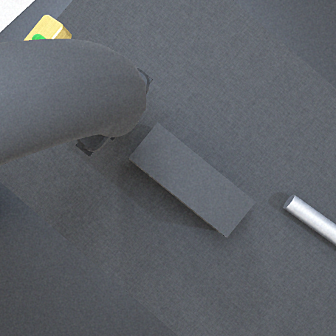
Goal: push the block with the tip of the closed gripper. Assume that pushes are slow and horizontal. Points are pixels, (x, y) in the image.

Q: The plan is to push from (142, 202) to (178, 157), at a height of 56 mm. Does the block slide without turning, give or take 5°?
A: No
